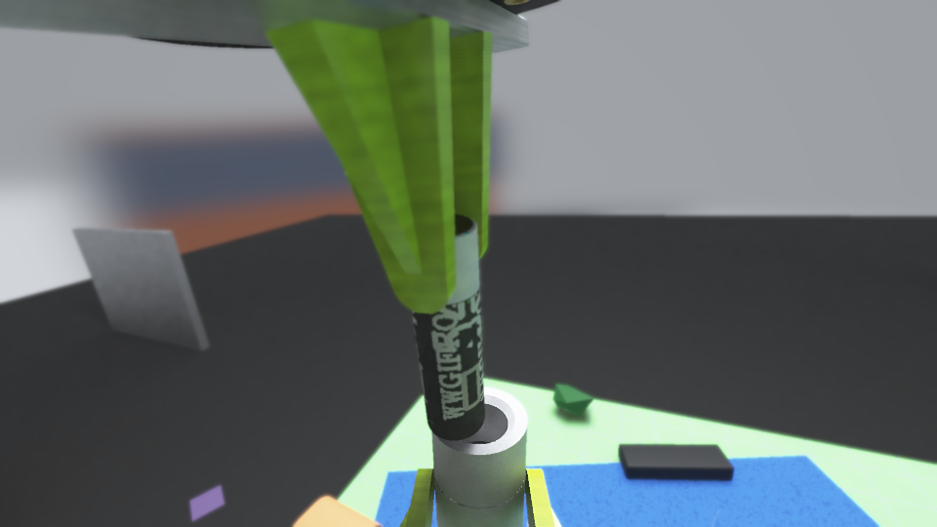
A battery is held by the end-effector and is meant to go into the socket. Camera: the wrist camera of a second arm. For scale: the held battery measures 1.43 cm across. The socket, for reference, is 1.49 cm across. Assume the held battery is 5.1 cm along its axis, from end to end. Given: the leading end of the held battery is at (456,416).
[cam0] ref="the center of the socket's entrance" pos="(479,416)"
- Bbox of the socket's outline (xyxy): [449, 398, 508, 438]
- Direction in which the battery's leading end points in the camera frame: [0.05, 0.90, 0.44]
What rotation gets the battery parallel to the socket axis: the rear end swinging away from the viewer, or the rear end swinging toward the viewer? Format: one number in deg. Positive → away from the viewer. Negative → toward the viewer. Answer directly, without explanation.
8.3
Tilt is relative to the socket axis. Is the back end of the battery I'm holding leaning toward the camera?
Yes.
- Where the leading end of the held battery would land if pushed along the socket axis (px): (456,425)
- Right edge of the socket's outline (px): (508,416)
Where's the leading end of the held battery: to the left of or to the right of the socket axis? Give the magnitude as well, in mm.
Left, 5.7 mm
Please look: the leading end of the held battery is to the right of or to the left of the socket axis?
Left
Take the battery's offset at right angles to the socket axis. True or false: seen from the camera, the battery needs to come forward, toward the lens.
False
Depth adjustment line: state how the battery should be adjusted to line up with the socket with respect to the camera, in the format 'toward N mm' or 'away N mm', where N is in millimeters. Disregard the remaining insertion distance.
away 2.8 mm
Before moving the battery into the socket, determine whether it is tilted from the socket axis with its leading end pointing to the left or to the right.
Right
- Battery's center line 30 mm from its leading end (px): (446,314)
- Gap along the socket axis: 2.6 mm
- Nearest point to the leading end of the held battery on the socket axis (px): (478,408)
